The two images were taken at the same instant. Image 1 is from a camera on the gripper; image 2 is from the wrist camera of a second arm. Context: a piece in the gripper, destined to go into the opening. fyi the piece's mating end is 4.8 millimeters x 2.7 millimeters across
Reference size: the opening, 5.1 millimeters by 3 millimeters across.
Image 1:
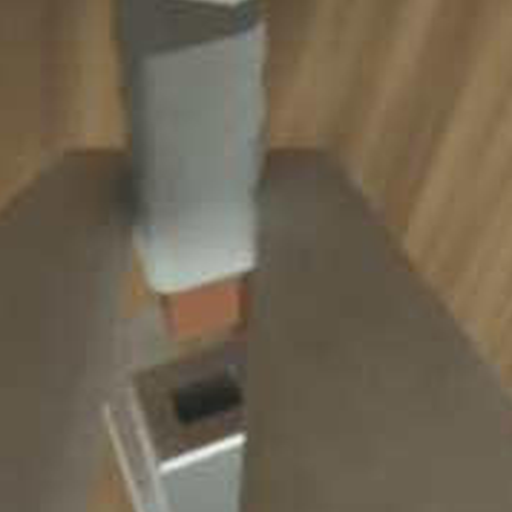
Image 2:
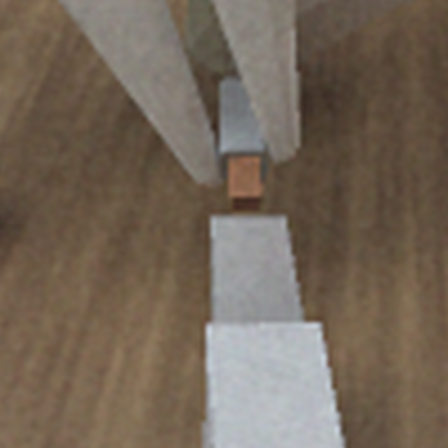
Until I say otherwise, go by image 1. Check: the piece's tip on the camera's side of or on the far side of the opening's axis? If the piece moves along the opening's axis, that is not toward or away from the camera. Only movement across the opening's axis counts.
Far side
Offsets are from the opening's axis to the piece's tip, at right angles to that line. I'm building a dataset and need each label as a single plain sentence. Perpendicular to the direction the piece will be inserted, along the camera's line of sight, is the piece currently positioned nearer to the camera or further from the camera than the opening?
It is positioned further from the camera.
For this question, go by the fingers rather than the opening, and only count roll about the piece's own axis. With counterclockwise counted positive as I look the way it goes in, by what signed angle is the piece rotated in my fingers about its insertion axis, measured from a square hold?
20°
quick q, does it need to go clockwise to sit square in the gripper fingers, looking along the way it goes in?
yes
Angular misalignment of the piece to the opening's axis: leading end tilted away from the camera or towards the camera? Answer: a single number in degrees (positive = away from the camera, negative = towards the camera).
-1
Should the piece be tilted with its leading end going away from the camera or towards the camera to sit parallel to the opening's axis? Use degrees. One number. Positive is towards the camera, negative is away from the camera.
-1
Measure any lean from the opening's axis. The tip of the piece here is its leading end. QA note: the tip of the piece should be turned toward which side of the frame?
Right
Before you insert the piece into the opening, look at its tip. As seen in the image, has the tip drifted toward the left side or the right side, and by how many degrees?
The left side, 2 degrees
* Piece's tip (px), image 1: (200, 320)
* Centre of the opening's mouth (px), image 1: (206, 397)
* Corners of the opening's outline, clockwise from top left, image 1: (168, 392), (230, 369), (244, 403), (181, 427)
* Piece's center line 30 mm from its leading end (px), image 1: (189, 63)
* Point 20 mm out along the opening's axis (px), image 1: (188, 276)
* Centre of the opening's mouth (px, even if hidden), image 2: (246, 240)
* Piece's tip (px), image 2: (245, 204)
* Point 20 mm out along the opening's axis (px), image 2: (237, 163)
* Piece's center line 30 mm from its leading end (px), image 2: (240, 104)
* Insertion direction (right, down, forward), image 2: [-0.01, 0.51, -0.86]
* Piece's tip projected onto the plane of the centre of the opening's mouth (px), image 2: (250, 247)
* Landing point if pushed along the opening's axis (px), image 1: (208, 381)
